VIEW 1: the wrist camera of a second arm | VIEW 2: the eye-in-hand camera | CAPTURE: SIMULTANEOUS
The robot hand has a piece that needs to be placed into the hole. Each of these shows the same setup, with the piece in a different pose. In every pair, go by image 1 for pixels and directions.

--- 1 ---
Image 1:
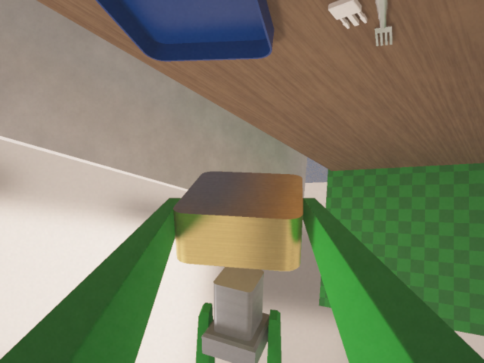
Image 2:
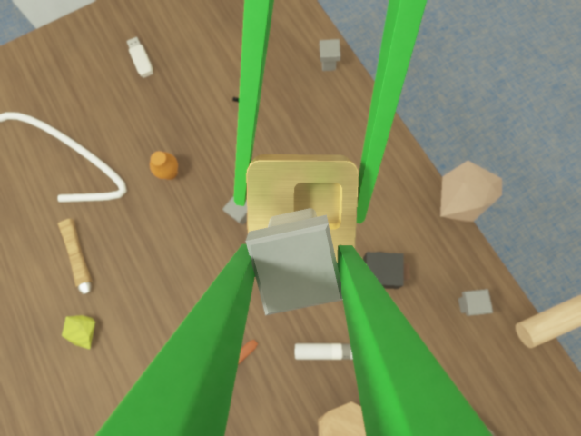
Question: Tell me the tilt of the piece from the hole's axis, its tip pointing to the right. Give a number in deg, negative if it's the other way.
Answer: 1
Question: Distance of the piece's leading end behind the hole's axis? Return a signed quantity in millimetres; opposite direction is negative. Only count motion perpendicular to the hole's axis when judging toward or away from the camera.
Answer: 6
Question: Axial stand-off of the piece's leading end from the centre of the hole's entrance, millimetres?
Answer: 16 mm

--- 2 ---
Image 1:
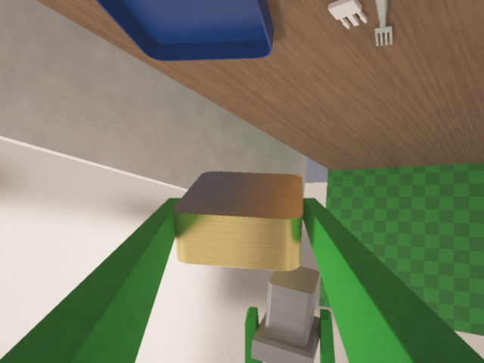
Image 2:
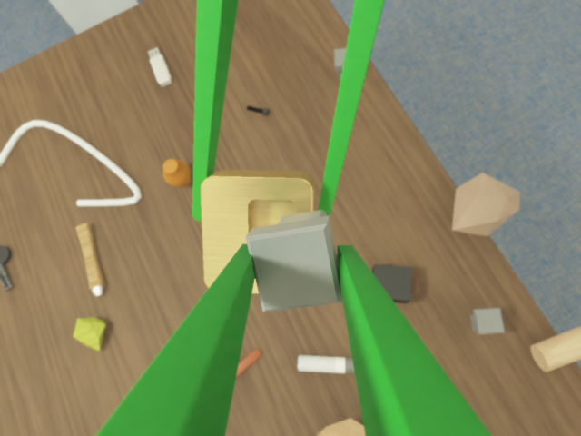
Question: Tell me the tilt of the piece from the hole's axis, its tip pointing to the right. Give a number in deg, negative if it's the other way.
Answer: 3
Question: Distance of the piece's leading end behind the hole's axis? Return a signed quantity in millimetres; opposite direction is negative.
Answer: 0
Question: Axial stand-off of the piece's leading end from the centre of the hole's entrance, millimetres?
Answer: 11 mm

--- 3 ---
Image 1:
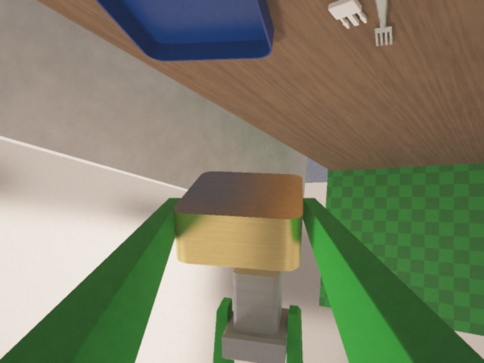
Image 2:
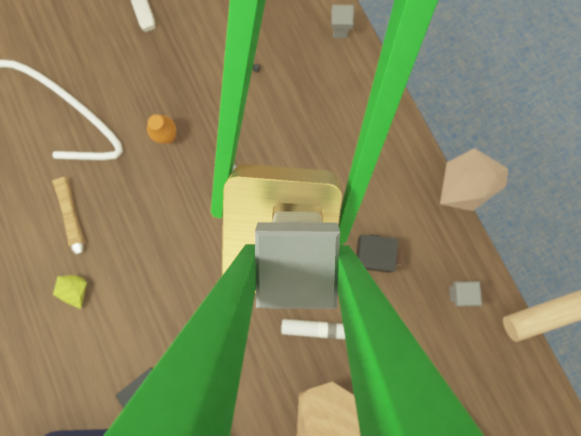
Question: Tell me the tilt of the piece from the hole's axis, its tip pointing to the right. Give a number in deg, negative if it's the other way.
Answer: 0
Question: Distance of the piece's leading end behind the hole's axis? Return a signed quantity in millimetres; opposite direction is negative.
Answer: -1
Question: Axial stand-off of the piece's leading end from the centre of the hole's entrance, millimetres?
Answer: 7 mm

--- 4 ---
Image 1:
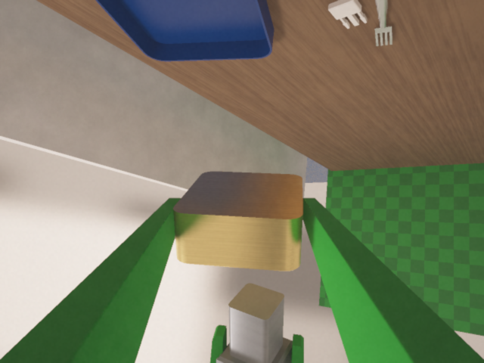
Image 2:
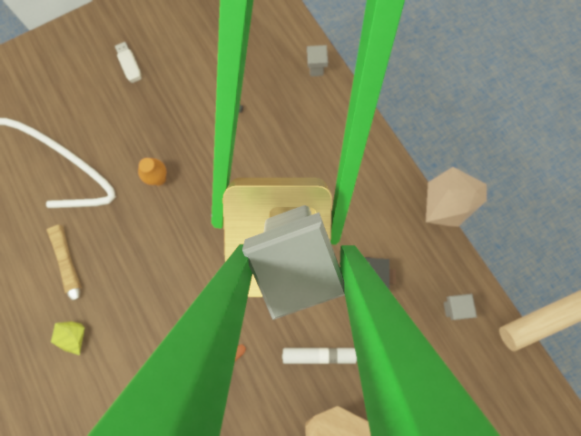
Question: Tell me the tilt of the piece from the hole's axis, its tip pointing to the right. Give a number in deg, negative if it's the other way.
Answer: 0
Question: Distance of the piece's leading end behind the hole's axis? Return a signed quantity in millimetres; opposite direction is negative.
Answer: -4
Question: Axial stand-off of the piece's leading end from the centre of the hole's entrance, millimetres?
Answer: 18 mm

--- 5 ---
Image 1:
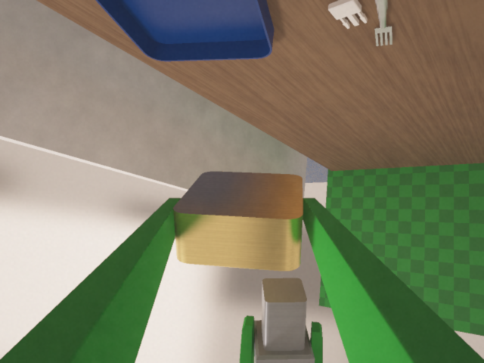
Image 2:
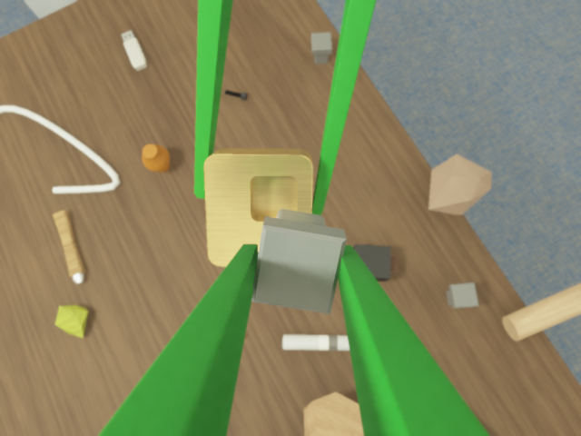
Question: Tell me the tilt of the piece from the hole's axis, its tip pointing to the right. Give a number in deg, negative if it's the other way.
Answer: 0
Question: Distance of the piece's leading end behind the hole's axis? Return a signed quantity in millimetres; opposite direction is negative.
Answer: 6
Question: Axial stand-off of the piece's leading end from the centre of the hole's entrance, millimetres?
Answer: 20 mm
